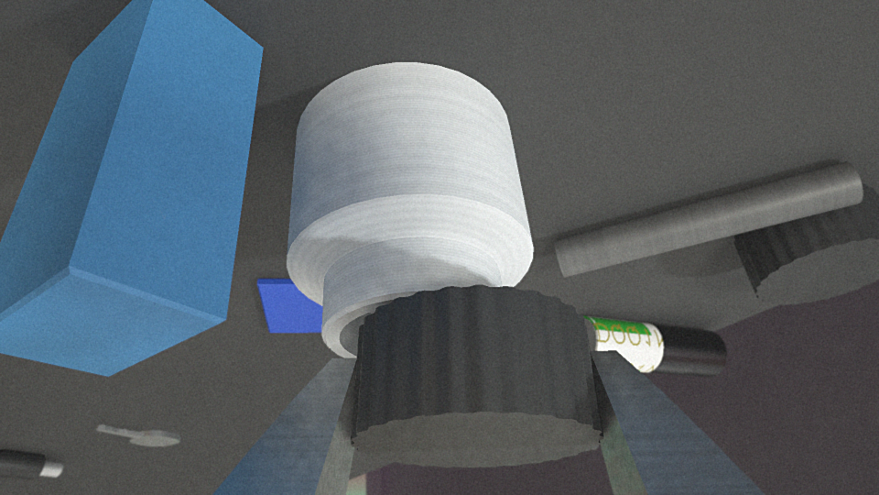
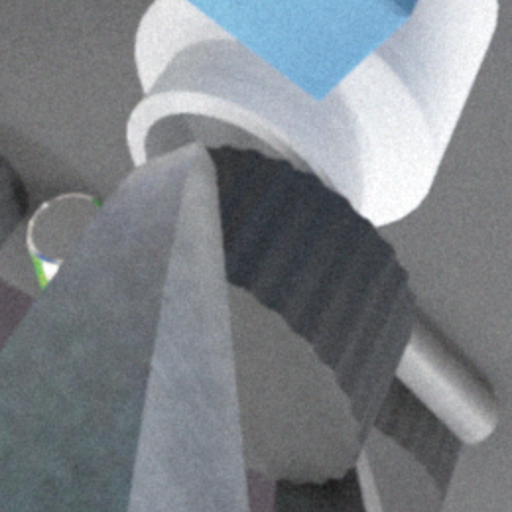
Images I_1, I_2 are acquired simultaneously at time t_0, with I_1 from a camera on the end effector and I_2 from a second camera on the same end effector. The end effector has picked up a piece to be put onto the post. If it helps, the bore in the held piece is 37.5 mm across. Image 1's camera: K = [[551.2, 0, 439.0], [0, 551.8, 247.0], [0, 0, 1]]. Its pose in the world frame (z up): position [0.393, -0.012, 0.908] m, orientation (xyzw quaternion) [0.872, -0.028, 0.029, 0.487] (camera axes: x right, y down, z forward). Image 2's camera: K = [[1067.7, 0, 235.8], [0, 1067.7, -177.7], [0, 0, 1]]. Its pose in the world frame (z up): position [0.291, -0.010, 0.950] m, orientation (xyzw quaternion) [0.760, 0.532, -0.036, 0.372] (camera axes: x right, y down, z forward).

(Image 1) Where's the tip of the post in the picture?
(416, 337)

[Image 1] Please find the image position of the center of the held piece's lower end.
(471, 336)

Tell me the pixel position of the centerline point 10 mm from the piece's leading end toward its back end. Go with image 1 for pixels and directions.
(473, 389)

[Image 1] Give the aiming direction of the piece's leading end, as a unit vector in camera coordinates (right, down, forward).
[-0.01, -0.85, 0.52]

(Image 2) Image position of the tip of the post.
(231, 187)

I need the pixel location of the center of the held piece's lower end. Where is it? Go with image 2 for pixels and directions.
(280, 256)

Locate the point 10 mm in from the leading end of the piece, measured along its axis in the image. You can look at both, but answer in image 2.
(248, 312)

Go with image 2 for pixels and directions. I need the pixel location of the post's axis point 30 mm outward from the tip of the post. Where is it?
(124, 370)

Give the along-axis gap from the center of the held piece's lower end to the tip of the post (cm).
0.30 cm

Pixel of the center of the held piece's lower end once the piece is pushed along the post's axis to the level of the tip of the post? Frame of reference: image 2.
(289, 240)

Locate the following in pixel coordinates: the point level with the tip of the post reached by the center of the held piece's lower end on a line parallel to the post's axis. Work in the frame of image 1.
(469, 322)

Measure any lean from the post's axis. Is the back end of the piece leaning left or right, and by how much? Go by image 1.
Left, 4°

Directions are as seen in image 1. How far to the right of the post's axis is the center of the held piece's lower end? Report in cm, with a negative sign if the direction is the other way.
1.06

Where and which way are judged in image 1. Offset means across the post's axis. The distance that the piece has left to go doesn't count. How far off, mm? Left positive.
-10.6 mm

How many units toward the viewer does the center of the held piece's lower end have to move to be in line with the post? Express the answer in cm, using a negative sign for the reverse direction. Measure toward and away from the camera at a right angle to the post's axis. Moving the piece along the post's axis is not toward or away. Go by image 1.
-0.49

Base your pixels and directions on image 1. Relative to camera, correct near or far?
Far

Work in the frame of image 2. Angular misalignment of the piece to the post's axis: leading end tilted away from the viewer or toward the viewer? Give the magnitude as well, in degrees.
Away, 3°

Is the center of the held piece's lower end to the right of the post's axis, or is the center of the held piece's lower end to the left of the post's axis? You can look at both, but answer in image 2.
Right

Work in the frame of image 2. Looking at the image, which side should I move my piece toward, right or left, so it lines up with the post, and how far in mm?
Left, 11.0 mm
